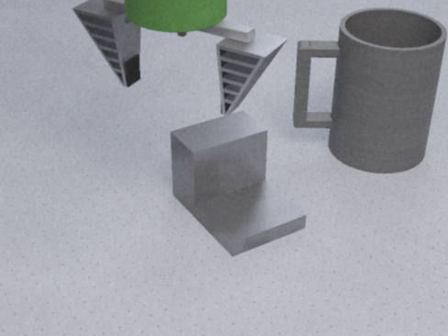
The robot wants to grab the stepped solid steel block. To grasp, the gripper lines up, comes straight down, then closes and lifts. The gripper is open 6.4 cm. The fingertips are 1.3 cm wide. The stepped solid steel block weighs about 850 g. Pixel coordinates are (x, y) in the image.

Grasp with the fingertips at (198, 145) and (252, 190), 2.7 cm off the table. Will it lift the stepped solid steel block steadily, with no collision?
Yes
